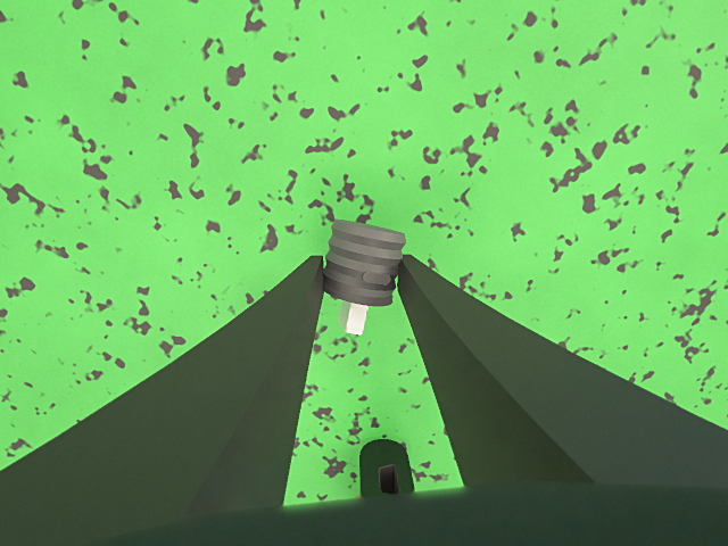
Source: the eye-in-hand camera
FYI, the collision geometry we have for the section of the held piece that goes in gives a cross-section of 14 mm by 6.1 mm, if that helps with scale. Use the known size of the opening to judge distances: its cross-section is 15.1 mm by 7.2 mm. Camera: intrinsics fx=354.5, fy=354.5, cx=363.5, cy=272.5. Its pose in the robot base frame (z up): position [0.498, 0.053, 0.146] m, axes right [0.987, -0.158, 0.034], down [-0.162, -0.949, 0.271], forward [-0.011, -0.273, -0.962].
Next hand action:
Swing the held piece's back end 12.0 deg left and 5.2 deg toward the camera, pivoting on its leading end. Turn it 16.9 deg clockwise, as seen from its back end. Shift the held piece 15.2 mm right and 0.9 mm away from the camera. Then push it straight in.
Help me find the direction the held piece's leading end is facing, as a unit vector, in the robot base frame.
[-0.36, -0.93, 0.08]
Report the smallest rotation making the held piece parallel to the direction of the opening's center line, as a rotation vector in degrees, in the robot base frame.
[4, -1, 12]
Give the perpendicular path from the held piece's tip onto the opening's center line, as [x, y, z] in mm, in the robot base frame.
[15.1, -2.3, -0.2]
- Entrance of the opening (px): [388, 479]
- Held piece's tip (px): [349, 327]
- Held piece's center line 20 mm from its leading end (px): [359, 274]
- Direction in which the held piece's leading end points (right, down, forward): [-0.20, 0.96, 0.18]
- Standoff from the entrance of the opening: 69.9 mm
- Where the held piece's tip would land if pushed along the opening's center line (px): [352, 480]
